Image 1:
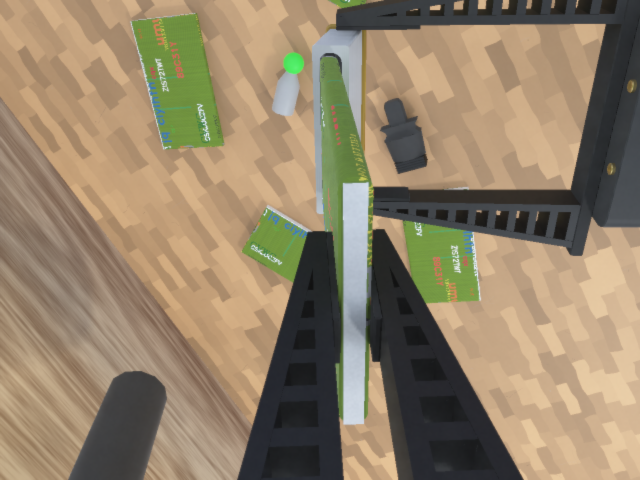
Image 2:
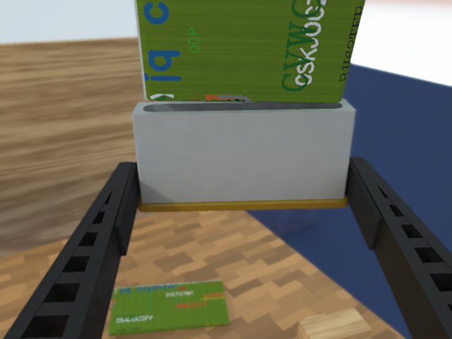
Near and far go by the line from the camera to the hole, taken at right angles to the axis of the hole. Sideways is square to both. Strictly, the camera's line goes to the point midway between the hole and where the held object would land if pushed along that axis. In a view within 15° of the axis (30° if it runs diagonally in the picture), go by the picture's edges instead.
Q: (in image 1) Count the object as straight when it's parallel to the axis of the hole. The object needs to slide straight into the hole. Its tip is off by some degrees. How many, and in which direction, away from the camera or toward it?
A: 8.6 degrees, away from the camera.
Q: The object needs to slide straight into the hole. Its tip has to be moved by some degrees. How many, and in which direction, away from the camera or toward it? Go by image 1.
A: 8.6 degrees, toward the camera.
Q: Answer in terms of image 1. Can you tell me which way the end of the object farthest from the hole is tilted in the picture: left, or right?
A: Right
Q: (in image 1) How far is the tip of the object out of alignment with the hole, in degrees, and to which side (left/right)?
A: 11.3 degrees, left
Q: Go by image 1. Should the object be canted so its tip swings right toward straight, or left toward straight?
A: Right
